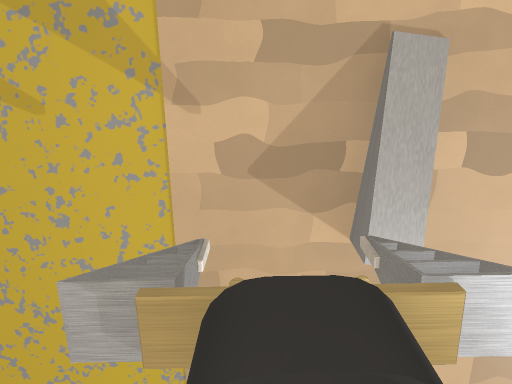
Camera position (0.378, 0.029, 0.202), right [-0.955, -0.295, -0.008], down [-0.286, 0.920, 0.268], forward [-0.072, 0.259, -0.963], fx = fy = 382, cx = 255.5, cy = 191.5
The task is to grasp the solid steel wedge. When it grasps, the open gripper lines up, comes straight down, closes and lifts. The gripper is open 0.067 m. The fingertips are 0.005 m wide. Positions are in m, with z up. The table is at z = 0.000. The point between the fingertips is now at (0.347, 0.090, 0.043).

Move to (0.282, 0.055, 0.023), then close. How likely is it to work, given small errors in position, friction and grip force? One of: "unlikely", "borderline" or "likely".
borderline

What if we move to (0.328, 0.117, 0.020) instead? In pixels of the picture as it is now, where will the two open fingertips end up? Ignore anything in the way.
(236, 281) and (363, 279)

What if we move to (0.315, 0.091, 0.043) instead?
(277, 266) and (425, 263)

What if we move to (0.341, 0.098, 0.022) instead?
(221, 245) and (353, 242)

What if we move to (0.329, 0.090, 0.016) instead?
(250, 232) and (379, 230)
